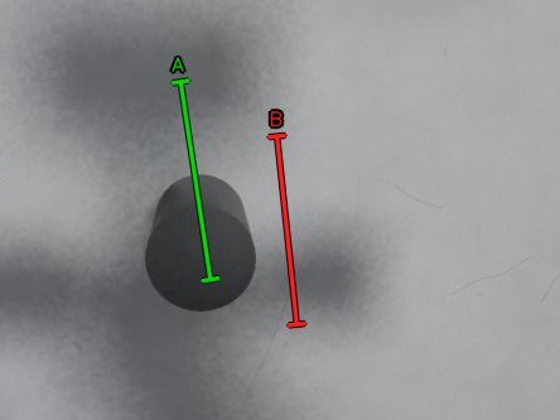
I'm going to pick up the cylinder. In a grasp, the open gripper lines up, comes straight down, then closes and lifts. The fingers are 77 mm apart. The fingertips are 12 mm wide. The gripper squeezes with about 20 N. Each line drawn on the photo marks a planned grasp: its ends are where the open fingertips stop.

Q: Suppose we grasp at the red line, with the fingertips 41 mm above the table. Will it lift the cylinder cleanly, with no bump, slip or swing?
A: No
